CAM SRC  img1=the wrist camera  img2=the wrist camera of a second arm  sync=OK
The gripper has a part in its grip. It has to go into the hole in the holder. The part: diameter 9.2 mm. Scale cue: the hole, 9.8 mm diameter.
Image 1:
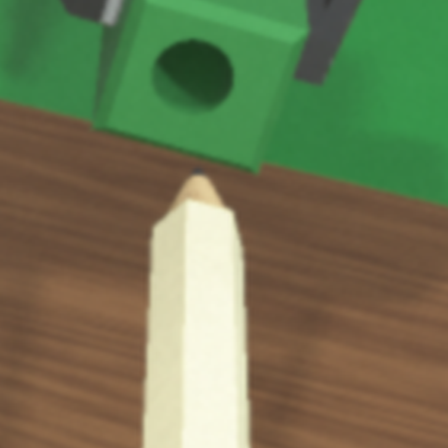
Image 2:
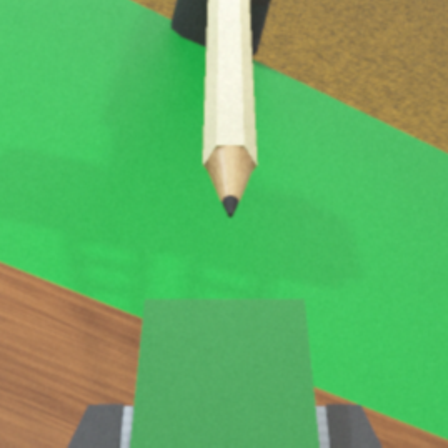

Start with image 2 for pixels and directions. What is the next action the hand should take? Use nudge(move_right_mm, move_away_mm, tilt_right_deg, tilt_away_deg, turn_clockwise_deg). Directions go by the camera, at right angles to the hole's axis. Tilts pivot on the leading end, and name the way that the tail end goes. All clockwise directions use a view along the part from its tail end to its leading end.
nudge(0.1, 1.9, 0, 0, 0)
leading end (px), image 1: x=198, y=171
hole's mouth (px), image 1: x=192, y=77
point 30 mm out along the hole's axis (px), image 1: x=191, y=194
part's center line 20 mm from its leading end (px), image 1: x=197, y=264
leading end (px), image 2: x=230, y=215
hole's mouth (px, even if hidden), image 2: x=232, y=347
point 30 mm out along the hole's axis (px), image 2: x=231, y=219
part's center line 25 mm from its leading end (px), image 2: x=229, y=135
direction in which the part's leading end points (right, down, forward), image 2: [0.00, 0.37, -0.93]
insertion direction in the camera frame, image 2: [0.00, 0.37, -0.93]
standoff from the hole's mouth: 28.2 mm
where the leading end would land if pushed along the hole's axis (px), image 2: x=231, y=335
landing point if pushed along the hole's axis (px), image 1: x=198, y=63
